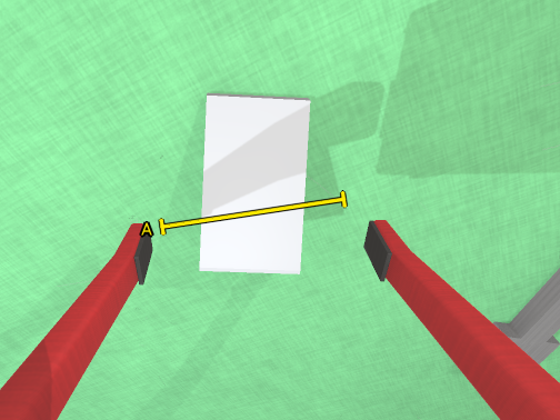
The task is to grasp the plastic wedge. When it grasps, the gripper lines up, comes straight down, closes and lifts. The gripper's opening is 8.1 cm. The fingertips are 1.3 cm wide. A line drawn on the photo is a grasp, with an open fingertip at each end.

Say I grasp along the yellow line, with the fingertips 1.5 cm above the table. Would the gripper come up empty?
No.
